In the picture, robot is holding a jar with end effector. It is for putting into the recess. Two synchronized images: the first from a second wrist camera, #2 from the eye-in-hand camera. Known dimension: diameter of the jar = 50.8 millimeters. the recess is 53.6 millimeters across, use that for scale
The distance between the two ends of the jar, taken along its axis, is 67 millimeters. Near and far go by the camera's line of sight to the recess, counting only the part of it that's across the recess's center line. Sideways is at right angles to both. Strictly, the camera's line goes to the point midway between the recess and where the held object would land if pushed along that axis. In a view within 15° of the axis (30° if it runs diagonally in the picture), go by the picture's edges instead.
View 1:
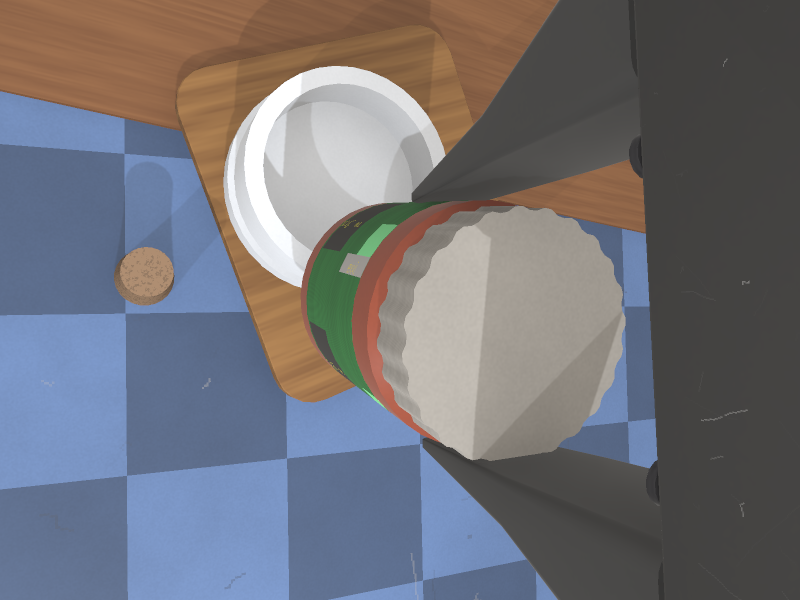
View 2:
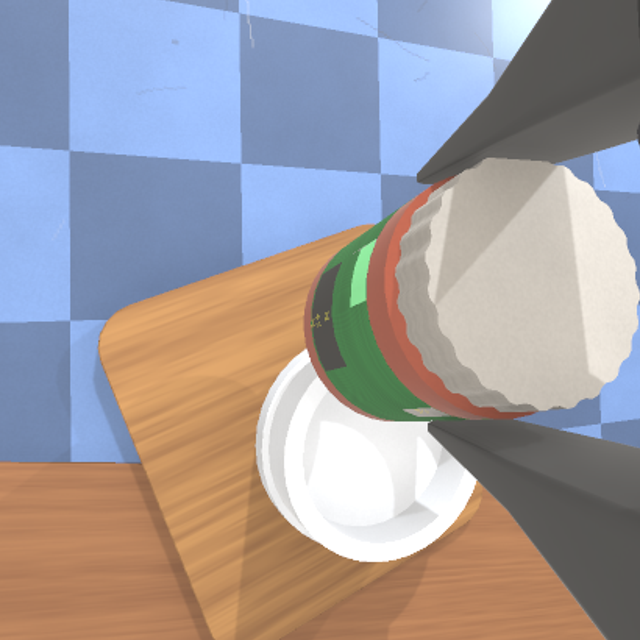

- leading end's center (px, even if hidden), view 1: x=387, y=294
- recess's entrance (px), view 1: x=353, y=173
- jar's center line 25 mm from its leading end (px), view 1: x=425, y=306
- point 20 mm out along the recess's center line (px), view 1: x=378, y=157
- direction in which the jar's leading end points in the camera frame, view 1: [-0.39, -0.13, 0.91]
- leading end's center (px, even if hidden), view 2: x=390, y=327
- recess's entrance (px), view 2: x=390, y=449
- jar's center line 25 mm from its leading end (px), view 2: x=433, y=313
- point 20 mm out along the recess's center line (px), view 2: x=422, y=464
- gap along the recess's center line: 12 mm
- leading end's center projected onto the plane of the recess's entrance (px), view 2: x=372, y=326
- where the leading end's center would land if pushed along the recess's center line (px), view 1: x=371, y=296

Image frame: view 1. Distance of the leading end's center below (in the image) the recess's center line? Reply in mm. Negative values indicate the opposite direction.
36

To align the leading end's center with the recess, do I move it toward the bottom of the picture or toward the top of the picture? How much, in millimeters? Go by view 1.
36 mm up

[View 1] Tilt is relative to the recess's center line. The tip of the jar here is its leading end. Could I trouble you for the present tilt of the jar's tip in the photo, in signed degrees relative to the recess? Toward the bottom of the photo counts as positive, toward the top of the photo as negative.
-9°

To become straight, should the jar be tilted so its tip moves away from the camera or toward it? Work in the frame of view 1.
It should be tilted so its tip moves toward the camera.

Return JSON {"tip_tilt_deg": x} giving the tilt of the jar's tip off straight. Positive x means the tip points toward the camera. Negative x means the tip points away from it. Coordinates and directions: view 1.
{"tip_tilt_deg": -4}

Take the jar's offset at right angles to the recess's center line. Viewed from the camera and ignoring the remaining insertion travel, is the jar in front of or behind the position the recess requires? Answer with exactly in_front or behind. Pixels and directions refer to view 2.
in_front

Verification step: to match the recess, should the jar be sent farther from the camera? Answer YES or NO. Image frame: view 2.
YES
